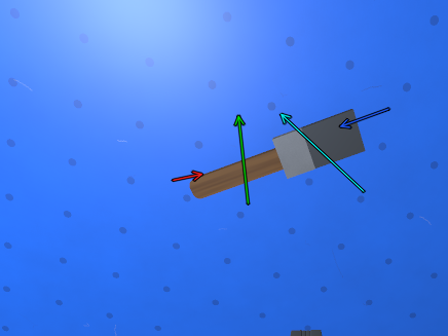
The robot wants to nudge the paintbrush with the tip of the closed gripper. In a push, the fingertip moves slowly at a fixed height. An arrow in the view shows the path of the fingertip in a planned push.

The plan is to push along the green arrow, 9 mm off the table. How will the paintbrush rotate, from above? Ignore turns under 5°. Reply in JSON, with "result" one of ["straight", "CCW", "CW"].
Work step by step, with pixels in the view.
The push goes from [248, 203] to [238, 116].
In the view, it goes mostly up.
The center of mass is at [284, 156].
The push's line passes left of the center of mass.
Pushing up, left of the center of mass, turns it clockwise.
Answer: {"result": "CW"}
